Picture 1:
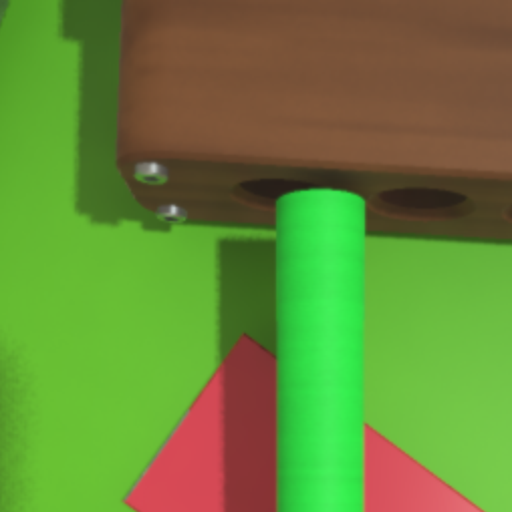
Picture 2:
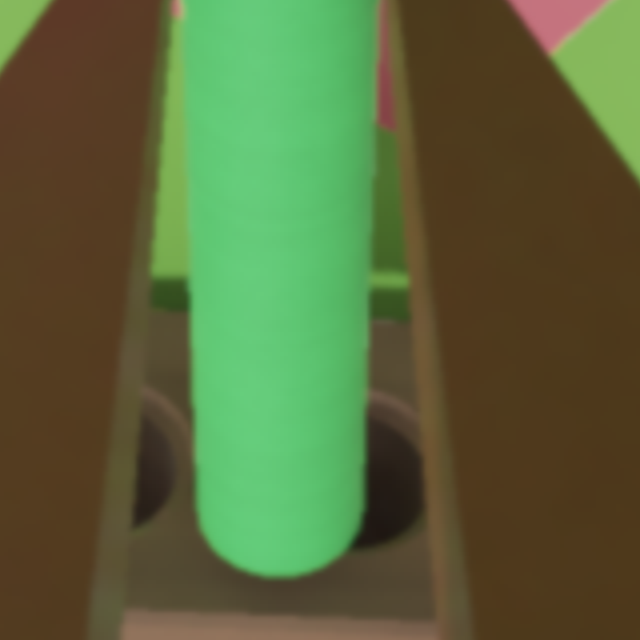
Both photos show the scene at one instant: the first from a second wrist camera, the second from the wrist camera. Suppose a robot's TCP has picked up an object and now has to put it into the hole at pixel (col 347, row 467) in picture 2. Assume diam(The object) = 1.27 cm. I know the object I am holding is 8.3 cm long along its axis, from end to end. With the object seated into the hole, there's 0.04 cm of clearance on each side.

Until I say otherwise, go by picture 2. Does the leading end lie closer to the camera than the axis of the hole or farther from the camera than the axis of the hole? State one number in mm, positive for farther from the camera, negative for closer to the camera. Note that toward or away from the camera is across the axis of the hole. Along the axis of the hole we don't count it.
-5.9
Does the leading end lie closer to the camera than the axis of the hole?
yes
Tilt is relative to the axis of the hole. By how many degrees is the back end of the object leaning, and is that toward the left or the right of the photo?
3°, toward the left.
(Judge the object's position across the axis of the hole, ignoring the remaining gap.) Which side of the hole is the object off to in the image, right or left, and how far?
Left, 4.9 mm
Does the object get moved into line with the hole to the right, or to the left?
right
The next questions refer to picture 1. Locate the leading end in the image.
(320, 203)
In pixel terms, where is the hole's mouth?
(284, 196)
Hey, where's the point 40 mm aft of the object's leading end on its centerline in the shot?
(320, 484)
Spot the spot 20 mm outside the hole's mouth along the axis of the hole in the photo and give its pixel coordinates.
(276, 334)
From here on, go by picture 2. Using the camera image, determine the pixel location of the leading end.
(280, 505)
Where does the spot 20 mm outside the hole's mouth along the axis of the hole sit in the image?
(367, 302)
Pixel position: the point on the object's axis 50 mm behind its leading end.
(280, 30)
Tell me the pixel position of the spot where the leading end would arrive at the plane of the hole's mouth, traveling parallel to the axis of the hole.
(278, 522)
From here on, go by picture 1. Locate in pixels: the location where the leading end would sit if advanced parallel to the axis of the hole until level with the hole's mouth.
(321, 187)
